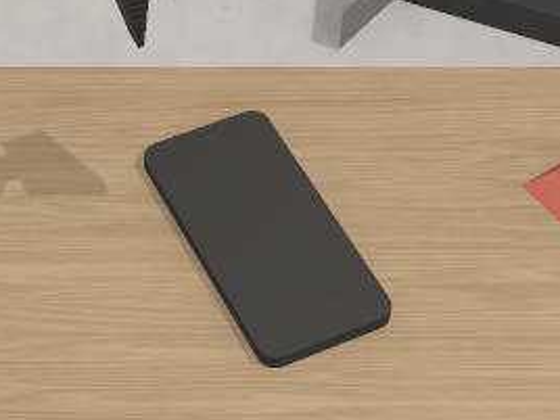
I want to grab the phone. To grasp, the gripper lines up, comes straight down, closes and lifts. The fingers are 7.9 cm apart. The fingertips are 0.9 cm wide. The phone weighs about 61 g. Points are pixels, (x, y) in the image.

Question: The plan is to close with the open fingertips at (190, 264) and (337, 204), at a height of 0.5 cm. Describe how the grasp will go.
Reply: It's held firmly, and lifts cleanly.
